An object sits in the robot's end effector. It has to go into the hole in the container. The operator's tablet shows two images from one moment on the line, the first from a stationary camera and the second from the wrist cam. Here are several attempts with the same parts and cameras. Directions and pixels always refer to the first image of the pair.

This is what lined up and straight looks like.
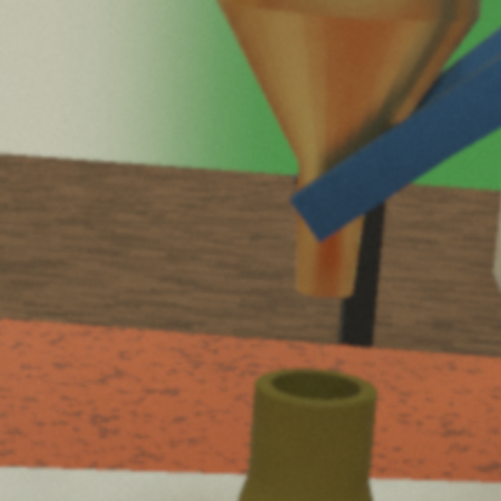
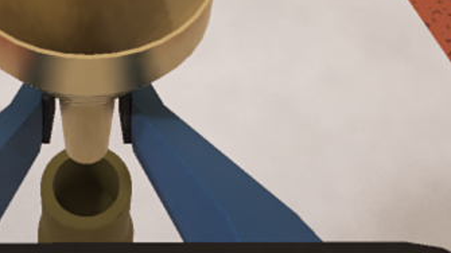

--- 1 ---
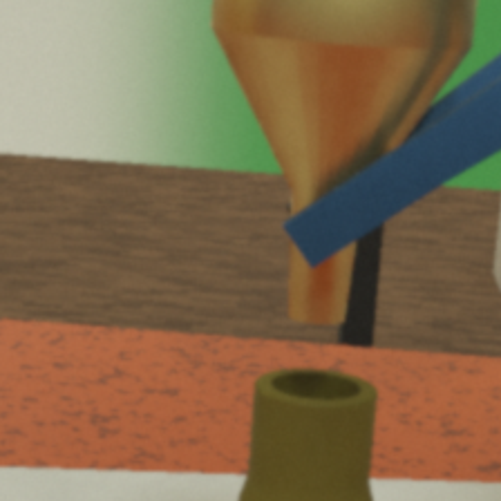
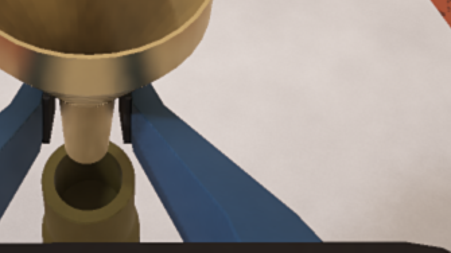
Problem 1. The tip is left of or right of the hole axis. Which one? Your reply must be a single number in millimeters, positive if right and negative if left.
-1

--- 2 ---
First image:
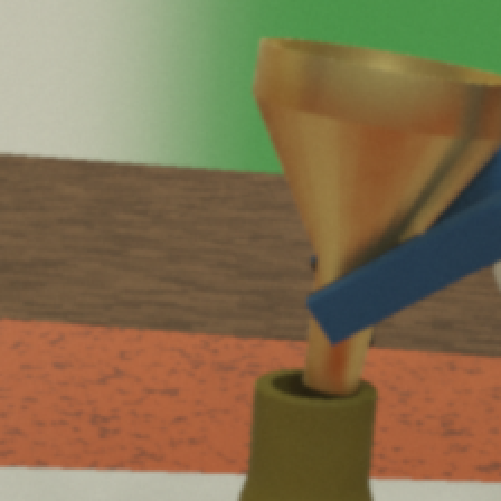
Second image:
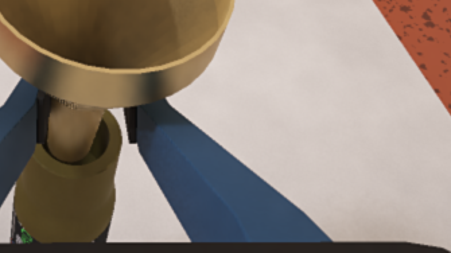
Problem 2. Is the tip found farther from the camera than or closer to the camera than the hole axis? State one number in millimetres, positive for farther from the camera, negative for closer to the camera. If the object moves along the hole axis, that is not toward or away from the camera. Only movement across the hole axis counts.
-1
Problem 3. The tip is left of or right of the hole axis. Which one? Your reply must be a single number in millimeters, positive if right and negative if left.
+3

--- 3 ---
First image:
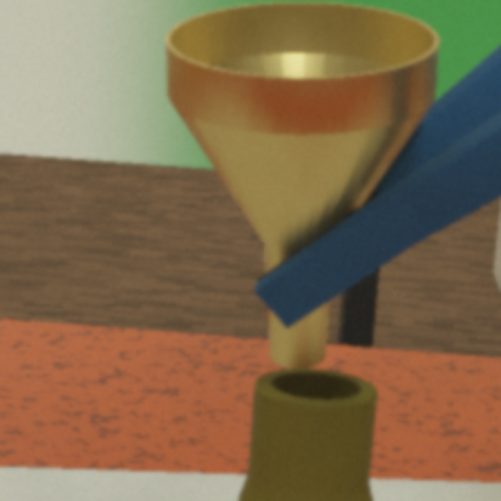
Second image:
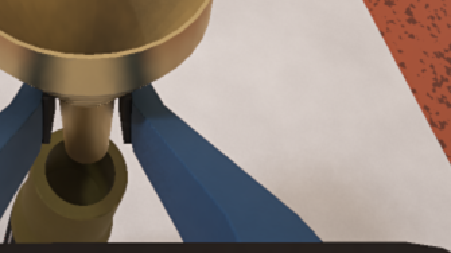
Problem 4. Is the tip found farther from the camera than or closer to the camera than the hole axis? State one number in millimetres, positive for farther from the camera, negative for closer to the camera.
0
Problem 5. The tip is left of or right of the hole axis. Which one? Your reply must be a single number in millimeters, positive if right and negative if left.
-4

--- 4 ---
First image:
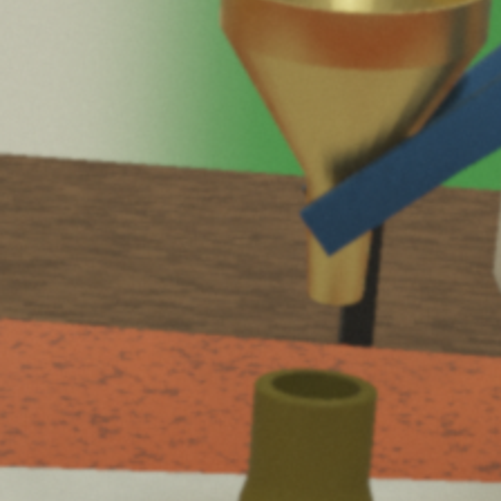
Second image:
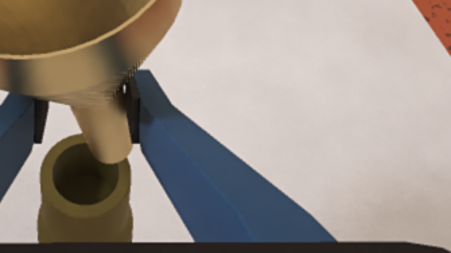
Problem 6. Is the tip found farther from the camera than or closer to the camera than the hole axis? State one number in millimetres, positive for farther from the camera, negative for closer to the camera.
+7
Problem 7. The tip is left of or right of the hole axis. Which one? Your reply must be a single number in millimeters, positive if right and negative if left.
+2
